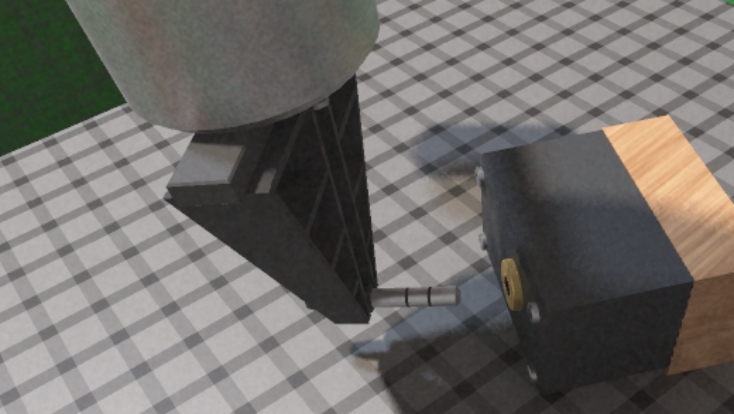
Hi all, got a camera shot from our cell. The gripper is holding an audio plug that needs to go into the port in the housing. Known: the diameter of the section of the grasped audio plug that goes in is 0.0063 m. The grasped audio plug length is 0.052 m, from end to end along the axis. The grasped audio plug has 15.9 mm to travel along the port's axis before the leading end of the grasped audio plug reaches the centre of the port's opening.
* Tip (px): [459, 296]
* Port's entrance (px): [507, 285]
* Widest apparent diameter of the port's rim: 20 px
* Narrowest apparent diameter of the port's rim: 4 px
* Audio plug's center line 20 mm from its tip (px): [399, 297]
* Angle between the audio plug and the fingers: 90°
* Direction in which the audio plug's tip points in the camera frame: [0.98, 0.00, -0.20]
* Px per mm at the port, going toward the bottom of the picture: 3.1
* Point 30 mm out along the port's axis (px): [417, 305]
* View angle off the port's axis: 80°
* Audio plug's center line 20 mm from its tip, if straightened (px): [399, 308]
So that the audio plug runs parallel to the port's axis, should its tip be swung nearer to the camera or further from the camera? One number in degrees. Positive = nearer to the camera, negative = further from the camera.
-17
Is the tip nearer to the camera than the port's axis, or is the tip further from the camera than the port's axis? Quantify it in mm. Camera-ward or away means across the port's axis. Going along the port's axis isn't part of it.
Hard to tell from this view: somewhere between 9 mm nearer and 3 mm further. A closer look or another angle would help.
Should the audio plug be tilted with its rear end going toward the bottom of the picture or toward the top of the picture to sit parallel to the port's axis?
Down
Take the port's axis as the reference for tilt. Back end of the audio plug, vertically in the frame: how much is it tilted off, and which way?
10°, up
